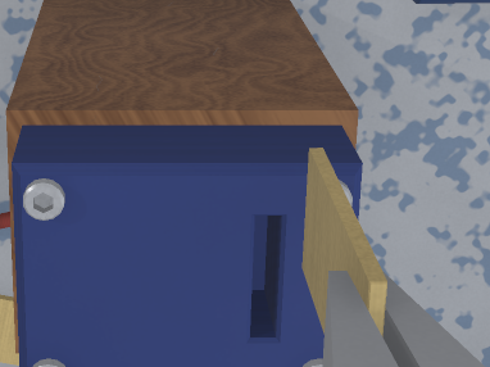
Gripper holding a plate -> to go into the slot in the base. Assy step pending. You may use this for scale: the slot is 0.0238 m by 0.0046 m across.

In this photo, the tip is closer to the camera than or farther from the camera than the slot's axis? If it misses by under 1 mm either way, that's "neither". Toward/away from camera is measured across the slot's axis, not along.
closer

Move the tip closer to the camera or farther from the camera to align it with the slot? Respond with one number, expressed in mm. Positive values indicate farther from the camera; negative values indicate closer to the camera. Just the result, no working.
13.7

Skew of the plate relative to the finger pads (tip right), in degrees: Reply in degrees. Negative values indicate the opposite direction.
0

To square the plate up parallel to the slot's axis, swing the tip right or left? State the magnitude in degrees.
0°

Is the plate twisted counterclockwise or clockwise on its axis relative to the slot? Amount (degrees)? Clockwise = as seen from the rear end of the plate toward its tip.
0°

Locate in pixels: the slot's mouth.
[266, 280]

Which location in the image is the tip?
[312, 208]

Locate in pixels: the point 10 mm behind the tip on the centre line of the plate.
[324, 239]

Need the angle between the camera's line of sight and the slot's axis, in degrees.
32

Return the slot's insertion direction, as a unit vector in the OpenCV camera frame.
[0.00, -0.28, 0.96]

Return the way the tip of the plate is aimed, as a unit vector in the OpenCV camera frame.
[0.00, -0.29, 0.96]

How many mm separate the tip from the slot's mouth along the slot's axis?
5.3 mm

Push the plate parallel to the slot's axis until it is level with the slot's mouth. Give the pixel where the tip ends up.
[306, 193]

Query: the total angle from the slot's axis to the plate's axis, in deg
0
